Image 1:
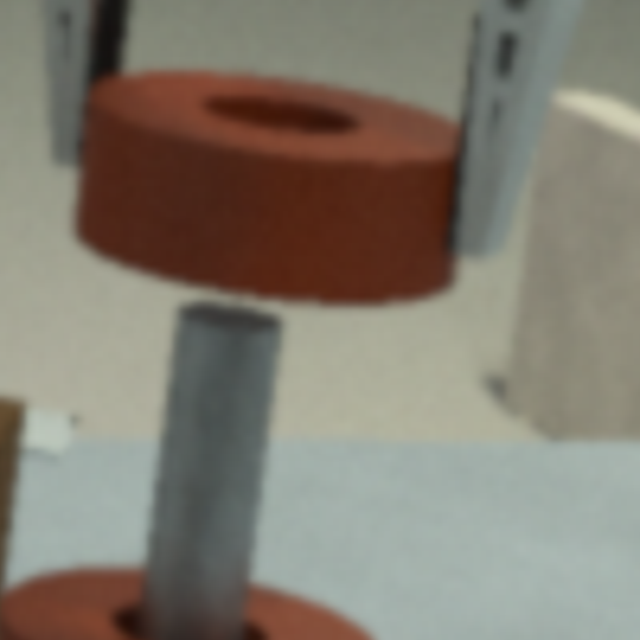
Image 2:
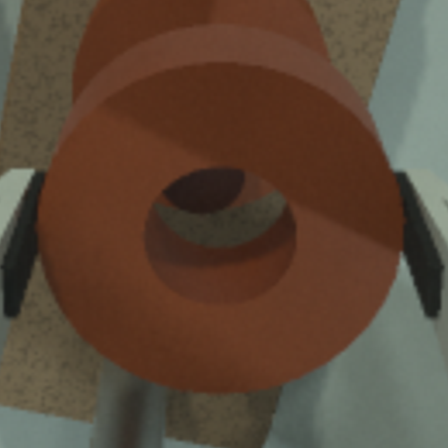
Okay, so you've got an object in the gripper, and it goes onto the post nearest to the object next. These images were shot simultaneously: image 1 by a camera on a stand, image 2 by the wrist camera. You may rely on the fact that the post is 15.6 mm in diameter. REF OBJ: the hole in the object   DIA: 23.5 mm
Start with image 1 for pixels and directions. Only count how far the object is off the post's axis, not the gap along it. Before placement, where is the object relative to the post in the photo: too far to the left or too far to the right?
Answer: It's too far to the right.
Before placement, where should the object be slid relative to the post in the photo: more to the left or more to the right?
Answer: It should be slid more to the left.
